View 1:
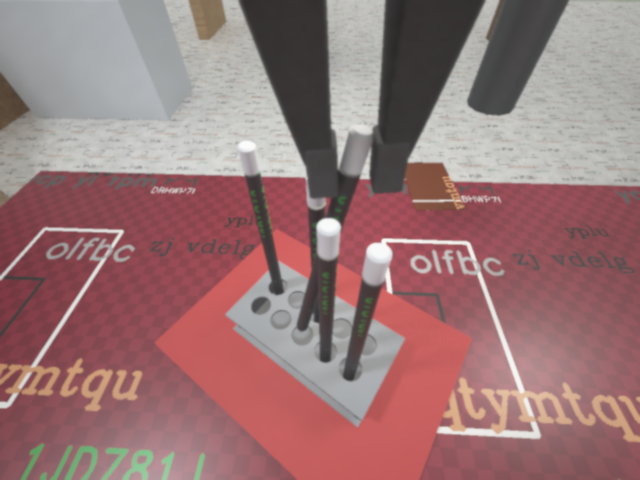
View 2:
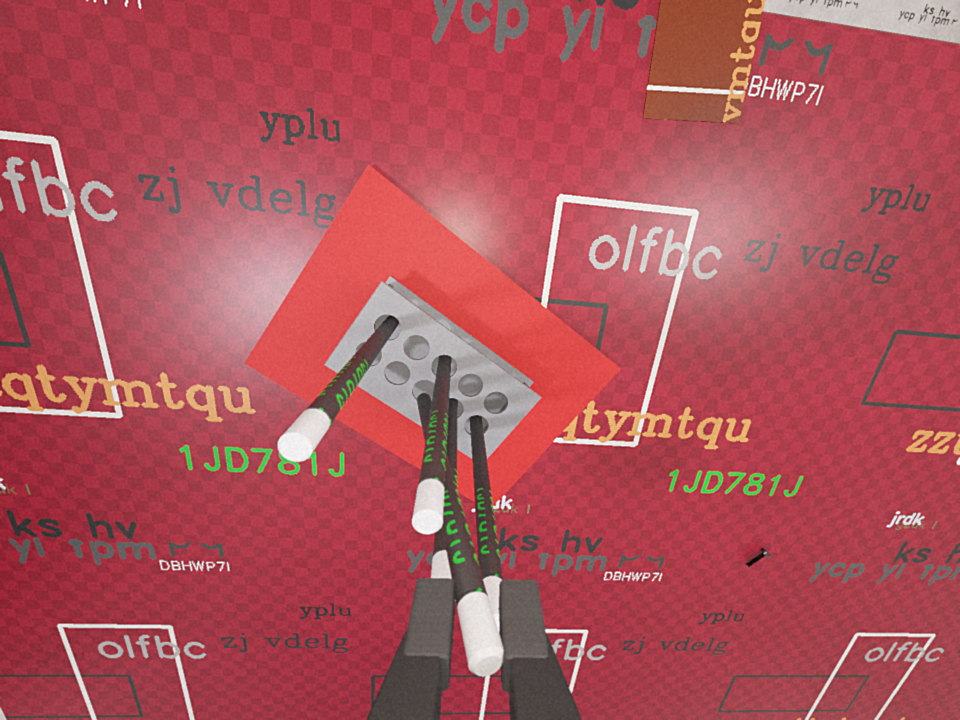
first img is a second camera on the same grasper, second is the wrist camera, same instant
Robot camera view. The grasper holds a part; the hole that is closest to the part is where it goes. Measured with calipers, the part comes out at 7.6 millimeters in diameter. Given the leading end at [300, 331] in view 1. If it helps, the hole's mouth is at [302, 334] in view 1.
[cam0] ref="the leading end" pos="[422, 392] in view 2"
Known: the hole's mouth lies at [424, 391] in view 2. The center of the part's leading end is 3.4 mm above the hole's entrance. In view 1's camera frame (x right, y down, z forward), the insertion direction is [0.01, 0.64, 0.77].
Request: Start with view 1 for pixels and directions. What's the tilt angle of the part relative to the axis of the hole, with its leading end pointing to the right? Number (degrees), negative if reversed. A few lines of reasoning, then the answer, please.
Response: Leading end at [300, 331]
50 mm back along its center line: [312, 292]
If it were straight, that would be at [294, 293]
The difference has a component of 17.6 px to the right
At about 1.91 px/mm, that's 17.6 / 1.91 = 9.2 mm
Its rear end leans asin(9.2 / 50) = 11° that way, so its leading end points to the left
Final answer: -11

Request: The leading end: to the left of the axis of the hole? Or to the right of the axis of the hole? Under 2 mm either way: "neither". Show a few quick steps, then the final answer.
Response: Leading end at [300, 331], hole at [302, 334]
Gap along the axis ≈ 3.4 mm
Pushed straight in, it lands at [300, 333]
Its miss has a component of 1.7 px to the left
Scale that way ≈ 1.51 px/mm
Offset = 1.7 / 1.51 = 1.1 mm
Final answer: neither
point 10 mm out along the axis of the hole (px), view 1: [301, 328]
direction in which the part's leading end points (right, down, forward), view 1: [-0.18, 0.65, 0.74]
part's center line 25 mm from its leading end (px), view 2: [426, 412]
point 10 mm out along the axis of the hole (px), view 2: [423, 398]
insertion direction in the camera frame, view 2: [-0.06, -0.32, 0.95]
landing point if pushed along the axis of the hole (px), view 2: [422, 390]
